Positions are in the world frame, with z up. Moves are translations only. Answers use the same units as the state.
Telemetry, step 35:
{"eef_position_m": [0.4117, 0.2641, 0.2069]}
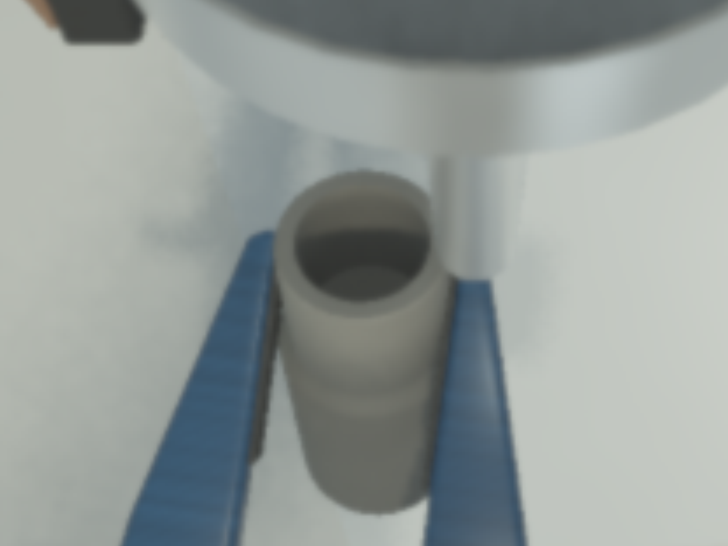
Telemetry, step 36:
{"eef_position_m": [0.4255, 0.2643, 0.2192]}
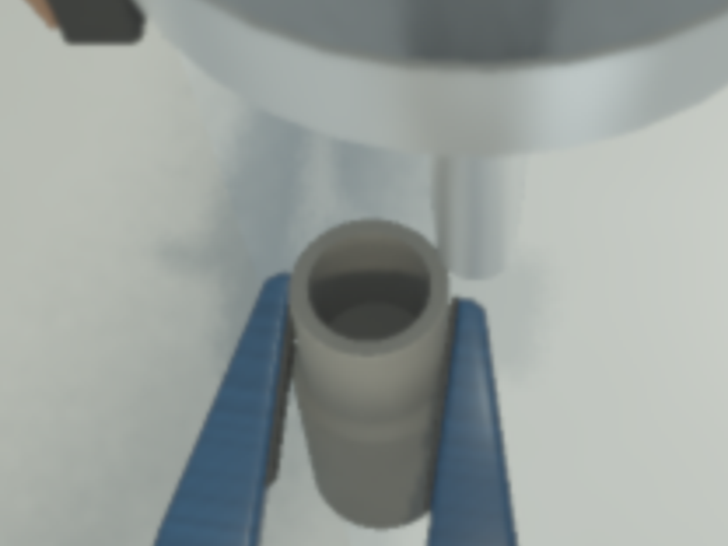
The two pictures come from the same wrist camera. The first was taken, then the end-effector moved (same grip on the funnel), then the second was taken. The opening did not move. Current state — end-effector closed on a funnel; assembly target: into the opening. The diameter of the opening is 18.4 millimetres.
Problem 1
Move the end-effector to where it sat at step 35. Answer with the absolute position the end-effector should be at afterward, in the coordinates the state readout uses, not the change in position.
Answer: [0.4117, 0.2641, 0.2069]
